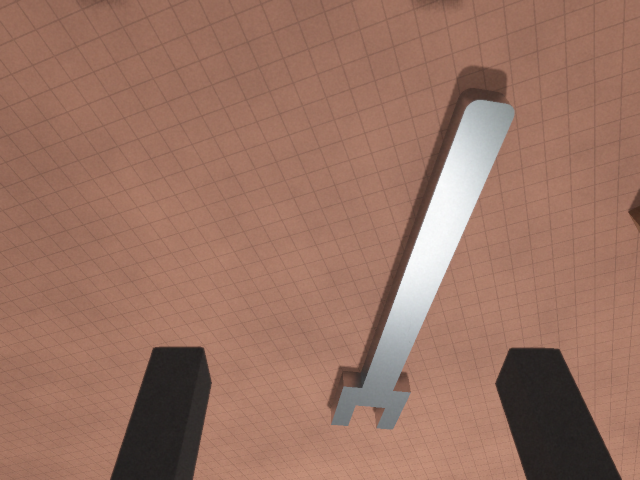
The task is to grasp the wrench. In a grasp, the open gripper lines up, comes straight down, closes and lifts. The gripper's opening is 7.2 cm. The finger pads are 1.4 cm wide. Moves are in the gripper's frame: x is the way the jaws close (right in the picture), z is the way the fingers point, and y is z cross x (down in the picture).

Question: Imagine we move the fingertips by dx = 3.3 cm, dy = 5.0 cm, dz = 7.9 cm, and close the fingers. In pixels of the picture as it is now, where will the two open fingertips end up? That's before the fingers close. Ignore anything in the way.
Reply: [331, 282] and [494, 283]

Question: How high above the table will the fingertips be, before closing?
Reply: 0.5 cm

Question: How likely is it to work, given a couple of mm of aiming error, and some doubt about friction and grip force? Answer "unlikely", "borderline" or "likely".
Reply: likely
